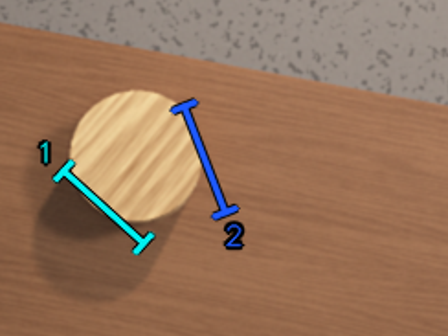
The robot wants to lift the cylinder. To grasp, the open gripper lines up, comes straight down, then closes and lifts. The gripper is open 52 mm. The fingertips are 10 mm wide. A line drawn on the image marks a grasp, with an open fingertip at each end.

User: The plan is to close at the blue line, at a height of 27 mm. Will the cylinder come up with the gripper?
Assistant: No.
